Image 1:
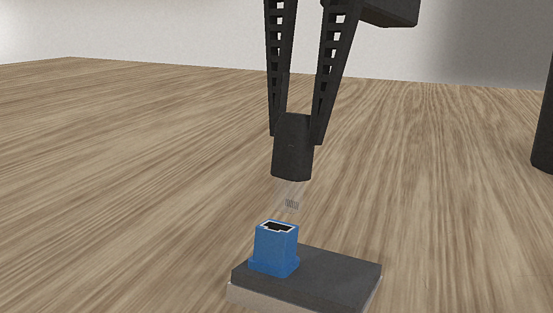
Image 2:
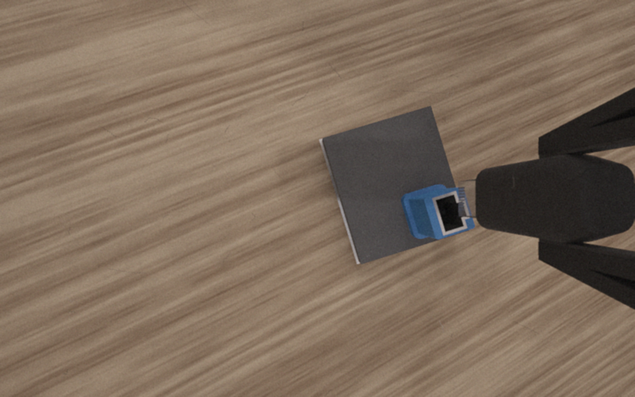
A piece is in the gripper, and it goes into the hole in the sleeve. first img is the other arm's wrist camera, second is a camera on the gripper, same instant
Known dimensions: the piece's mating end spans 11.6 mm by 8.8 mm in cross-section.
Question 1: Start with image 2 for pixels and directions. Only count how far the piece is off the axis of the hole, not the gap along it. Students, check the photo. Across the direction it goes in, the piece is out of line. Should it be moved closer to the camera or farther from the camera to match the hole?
Closer

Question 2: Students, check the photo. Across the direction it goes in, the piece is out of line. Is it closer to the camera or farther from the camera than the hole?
Farther

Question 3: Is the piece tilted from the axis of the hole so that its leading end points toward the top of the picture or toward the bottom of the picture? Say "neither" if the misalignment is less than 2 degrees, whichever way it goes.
neither

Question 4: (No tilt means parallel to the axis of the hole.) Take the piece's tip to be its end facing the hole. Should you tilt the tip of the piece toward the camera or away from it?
toward

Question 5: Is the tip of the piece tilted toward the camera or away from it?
away

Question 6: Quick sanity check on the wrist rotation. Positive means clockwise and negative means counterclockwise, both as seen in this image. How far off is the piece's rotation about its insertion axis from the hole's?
16°

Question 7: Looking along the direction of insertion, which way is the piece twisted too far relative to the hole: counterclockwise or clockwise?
clockwise

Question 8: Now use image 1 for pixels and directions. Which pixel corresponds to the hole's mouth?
[277, 226]

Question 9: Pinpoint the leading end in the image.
[286, 209]

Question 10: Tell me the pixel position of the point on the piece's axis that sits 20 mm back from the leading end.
[291, 166]

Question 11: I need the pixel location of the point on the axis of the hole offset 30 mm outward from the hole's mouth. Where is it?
[283, 163]

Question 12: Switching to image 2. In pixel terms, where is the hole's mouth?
[449, 213]

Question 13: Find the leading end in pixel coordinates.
[467, 198]

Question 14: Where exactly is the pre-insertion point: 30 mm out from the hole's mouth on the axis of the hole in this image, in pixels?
[509, 218]

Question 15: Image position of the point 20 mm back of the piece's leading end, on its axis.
[510, 198]

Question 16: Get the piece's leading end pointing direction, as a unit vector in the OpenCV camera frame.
[0.00, 0.00, 1.00]

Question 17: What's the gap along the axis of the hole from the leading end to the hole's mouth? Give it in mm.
10 mm

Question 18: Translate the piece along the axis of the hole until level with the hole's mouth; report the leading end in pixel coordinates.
[452, 198]

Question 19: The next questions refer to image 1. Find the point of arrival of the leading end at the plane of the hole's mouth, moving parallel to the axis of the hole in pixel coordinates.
[284, 230]
